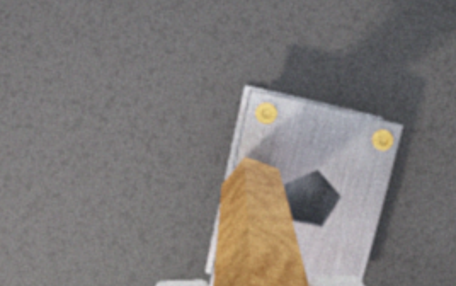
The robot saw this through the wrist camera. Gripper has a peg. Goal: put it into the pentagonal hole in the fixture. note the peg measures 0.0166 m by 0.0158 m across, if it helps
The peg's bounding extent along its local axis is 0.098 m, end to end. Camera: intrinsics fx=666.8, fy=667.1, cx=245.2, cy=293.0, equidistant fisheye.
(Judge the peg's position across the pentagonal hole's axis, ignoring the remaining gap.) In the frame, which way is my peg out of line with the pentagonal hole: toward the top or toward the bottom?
top
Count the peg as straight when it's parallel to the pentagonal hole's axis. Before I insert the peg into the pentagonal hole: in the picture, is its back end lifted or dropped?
Dropped
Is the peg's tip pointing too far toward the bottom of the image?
No
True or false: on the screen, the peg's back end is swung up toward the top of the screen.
False
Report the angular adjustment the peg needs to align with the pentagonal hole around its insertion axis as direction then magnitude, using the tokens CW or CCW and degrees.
CW 28
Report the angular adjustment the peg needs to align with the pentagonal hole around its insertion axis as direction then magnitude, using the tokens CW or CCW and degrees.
CW 28
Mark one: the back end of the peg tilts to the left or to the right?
left
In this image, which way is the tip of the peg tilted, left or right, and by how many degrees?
Right, 3 degrees
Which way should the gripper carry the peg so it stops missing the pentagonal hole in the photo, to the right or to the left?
It should carry it to the right.
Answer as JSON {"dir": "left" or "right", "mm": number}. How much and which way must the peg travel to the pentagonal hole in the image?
{"dir": "right", "mm": 17}
